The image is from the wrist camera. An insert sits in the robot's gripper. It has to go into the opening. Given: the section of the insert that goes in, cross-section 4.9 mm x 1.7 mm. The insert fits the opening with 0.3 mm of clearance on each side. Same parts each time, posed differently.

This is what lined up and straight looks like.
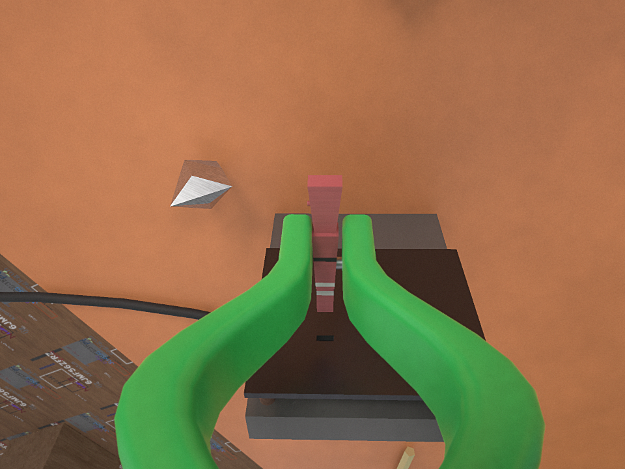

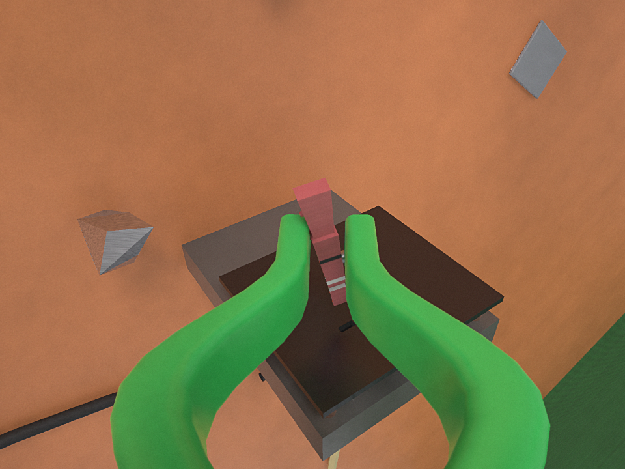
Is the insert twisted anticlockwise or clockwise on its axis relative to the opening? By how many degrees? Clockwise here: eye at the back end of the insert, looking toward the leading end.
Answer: clockwise, 20°

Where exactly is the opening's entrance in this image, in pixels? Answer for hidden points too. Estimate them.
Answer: (346, 326)

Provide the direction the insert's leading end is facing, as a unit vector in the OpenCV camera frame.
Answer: [0.19, 0.69, 0.70]

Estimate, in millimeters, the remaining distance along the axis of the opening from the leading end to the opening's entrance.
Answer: 9 mm

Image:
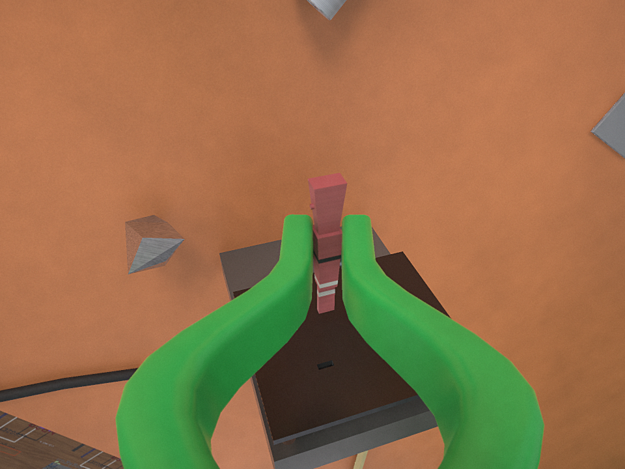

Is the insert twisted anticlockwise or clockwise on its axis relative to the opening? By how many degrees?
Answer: 0°

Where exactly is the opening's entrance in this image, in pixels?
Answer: (325, 365)

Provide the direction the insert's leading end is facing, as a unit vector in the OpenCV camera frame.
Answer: [0.01, 0.78, 0.62]

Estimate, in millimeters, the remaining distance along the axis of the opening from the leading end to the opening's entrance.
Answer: 27 mm

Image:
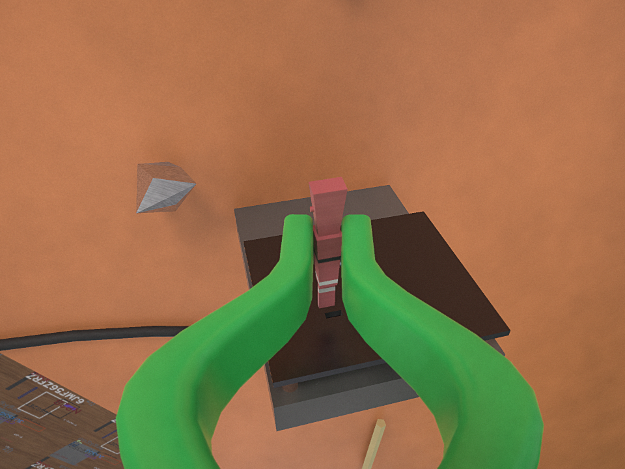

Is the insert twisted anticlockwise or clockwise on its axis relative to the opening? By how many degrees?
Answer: clockwise, 1°

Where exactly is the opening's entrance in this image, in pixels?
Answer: (333, 314)

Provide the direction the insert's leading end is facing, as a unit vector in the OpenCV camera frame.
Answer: [0.01, 0.73, 0.69]

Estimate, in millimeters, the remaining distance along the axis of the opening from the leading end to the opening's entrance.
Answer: 7 mm

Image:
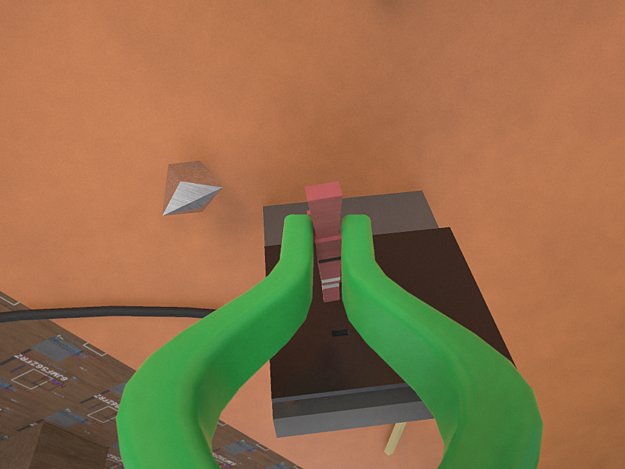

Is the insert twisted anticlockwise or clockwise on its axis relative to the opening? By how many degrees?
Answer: anticlockwise, 3°

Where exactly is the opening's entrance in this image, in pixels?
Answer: (340, 332)

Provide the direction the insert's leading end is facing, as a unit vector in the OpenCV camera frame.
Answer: [0.07, 0.66, 0.74]

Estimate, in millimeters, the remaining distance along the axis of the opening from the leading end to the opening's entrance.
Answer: 14 mm
